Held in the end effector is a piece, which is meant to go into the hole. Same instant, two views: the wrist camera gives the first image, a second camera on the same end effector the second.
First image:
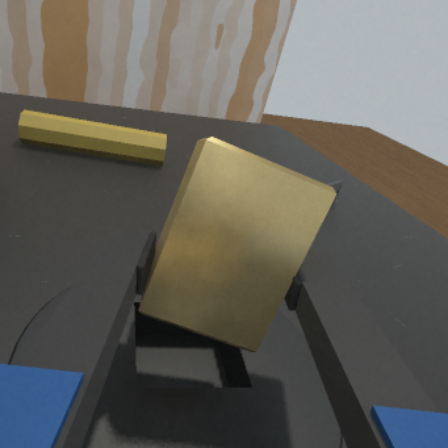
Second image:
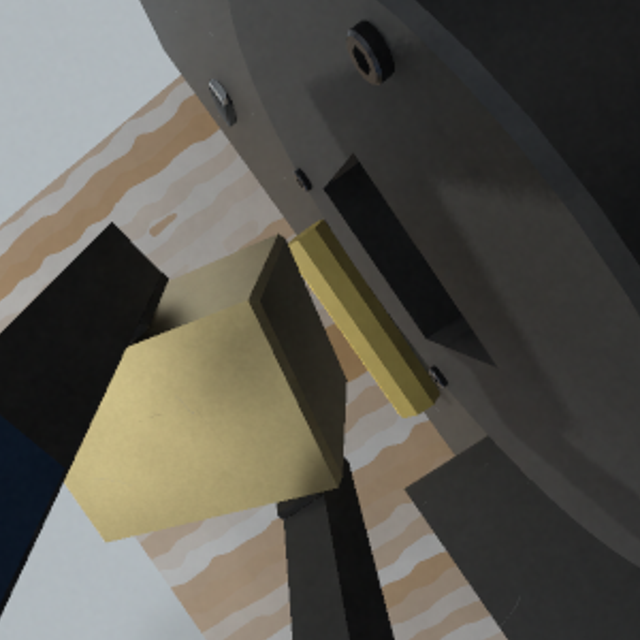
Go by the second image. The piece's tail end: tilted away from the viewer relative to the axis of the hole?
Yes
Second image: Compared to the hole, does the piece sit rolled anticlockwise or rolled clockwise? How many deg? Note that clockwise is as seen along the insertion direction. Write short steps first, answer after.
Across its leading end, its midline runs from [274, 265] to [345, 422]
Matched to the hole, that would run from [277, 261] to [343, 430]
So it's rolled about 12° clockwise
So: Clockwise, 12°
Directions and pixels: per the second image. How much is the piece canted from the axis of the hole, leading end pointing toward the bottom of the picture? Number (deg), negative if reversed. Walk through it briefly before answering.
Leading end at [311, 348]
30 mm back along its center line: [174, 395]
If it were straight, that would be at [182, 438]
The difference has a component of 41.3 px toward the top of the picture
At about 5.04 px/mm, that's 41.3 / 5.04 = 8.2 mm
Its tail end leans asin(8.2 / 30) = 16° that way, so its leading end points toward the bottom of the picture
So: 16
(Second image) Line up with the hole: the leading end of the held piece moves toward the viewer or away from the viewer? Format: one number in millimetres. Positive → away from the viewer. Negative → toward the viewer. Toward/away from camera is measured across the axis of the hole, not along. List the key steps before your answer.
The second image: leading end at [311, 348], hole at [396, 264]
The first image: leading end at [193, 307], hole at [188, 340]
Let g be the gap along the axis, d the offset away from the second image's camera, and s the offset downward in the second image
s ≈ 3.6 mm
In the second image it looks 20.4 mm out along the axis: 0.98 g + 0.19 d = 20.4
In the first image it looks 10.8 mm out along the axis: 0.68 g + 0.64 d - 0.35 s = 10.8
Solving: g = 21.6 mm, d = -4.1 mm
So: 4.1
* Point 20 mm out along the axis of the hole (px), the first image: [199, 302]
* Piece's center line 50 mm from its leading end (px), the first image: [256, 165]
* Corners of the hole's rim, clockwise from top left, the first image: [134, 301], [226, 306], [252, 387], [136, 387]
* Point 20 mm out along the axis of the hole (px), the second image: [307, 328]
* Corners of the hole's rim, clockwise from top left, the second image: [353, 152], [498, 368], [425, 339], [323, 188]
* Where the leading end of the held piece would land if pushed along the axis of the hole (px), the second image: [412, 277]
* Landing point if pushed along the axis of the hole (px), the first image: [182, 350]
